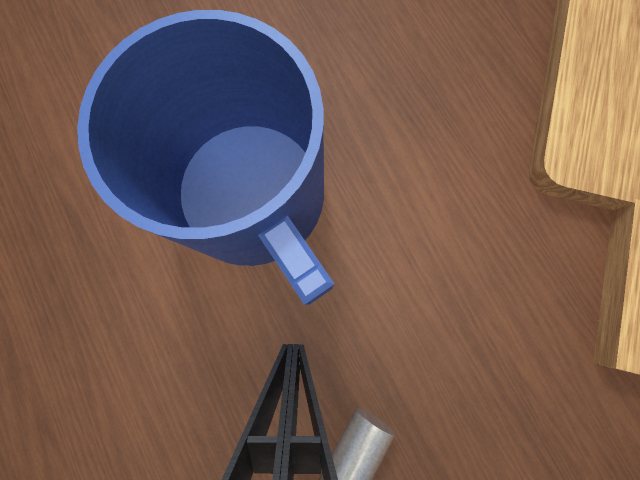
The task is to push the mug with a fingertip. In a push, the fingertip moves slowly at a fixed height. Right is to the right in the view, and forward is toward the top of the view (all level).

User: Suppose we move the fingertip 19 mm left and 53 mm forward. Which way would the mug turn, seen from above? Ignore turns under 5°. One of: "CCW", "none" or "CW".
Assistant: none
